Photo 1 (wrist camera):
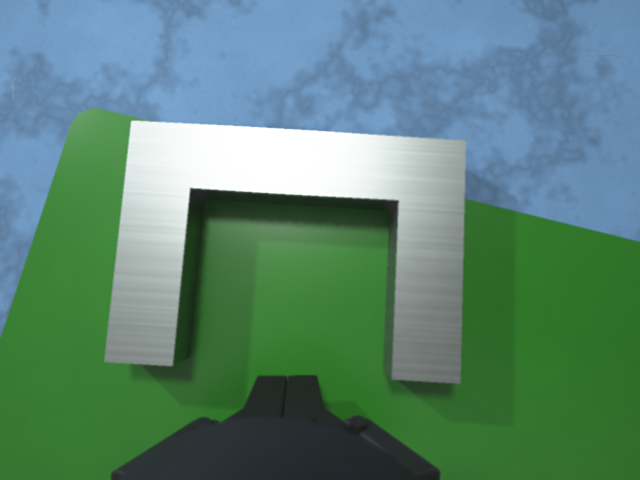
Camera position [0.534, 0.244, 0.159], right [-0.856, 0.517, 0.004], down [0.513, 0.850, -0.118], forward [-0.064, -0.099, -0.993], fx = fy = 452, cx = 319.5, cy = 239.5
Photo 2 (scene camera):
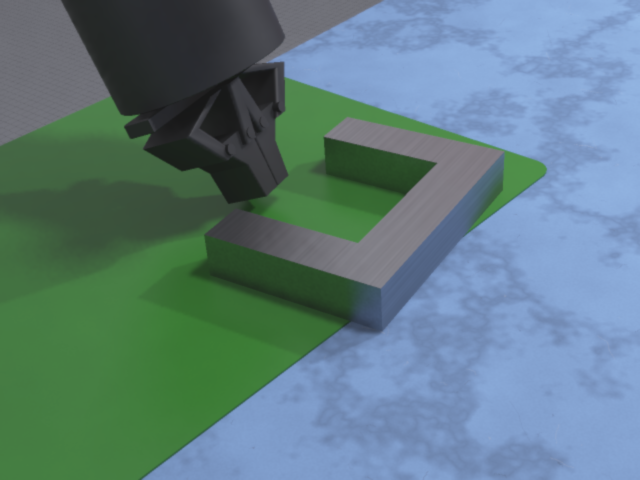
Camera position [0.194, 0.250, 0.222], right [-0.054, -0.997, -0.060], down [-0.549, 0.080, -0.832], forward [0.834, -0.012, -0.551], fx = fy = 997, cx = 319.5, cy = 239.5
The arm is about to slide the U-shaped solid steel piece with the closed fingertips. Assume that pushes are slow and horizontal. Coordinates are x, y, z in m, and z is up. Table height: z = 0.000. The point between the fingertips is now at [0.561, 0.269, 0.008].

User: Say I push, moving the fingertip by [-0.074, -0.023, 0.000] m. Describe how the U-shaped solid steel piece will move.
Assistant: It slides, and turns counterclockwise by about 30° (seen from above).

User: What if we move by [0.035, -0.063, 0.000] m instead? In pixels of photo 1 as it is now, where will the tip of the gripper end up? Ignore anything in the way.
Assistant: [101, 293]
